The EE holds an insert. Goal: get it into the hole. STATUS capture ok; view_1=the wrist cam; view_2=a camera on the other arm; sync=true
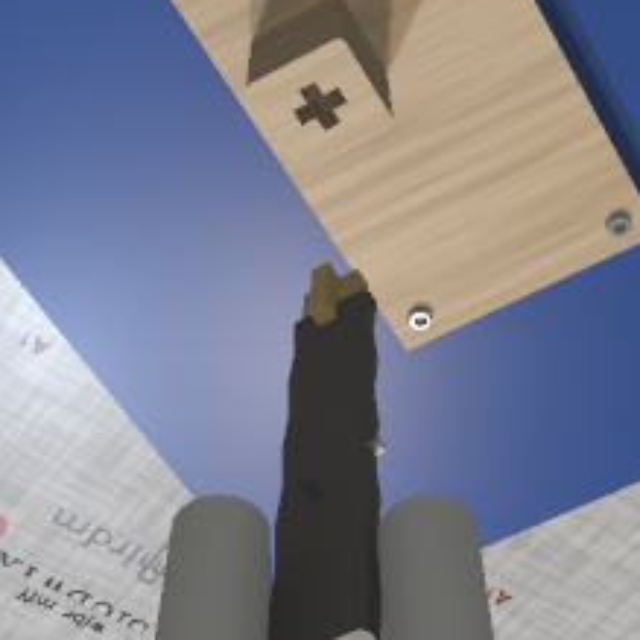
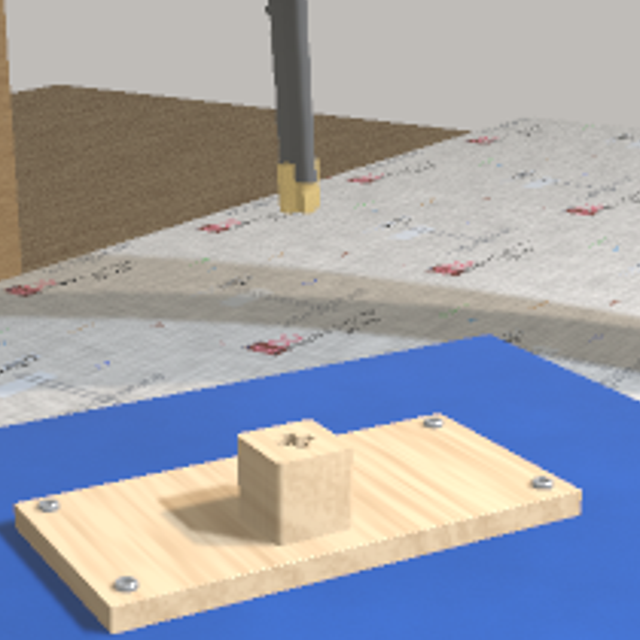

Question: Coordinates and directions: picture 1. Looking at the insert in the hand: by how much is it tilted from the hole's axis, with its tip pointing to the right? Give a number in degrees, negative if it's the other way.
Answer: 2

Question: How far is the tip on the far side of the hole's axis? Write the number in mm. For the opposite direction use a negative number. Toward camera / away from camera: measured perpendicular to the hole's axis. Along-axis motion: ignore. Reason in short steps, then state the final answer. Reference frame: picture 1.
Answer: Picture 1: tip at (335, 288), hole at (320, 106)
Picture 2: tip at (300, 209), hole at (294, 440)
Let g be the gap along the axis, d the offset away from picture 1's camera, and s the offset to the right in picture 1
s ≈ 1.5 mm
In picture 1 it looks 20.8 mm out along the axis: 0.45 g + 0.89 d - 0.01 s = 20.8
In picture 2 it looks 41.9 mm out along the axis: 0.93 g + 0.01 d + 0.38 s = 41.9
Solving: g = 44.4 mm, d = 0.9 mm
Answer: 0.9

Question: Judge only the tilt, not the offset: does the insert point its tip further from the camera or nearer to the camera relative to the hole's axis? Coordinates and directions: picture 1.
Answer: Further

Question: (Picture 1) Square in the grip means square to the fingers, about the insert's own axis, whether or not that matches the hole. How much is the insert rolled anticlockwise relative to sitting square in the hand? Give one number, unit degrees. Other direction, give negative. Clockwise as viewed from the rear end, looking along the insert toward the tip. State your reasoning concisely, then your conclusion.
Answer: Across its tip, its midline runs from (309, 301) to (363, 274)
Square in the fingers, that would run from (304, 287) to (367, 288)
So it's rolled about 30° anticlockwise
Answer: 30

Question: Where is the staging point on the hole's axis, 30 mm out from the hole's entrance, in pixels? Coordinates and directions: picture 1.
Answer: (321, 214)

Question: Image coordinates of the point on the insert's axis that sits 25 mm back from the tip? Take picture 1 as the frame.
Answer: (330, 427)

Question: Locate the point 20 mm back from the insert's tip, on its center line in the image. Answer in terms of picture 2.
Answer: (293, 99)

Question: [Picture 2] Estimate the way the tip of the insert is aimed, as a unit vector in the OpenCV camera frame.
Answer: [0.09, 0.92, 0.39]

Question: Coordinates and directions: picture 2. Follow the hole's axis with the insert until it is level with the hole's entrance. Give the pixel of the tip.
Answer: (299, 437)

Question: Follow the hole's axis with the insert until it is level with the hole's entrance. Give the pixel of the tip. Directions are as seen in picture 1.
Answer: (330, 111)

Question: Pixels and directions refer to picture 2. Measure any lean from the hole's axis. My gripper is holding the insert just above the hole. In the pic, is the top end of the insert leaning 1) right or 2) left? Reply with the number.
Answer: 2

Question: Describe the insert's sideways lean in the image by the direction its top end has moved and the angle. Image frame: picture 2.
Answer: Left, 4°
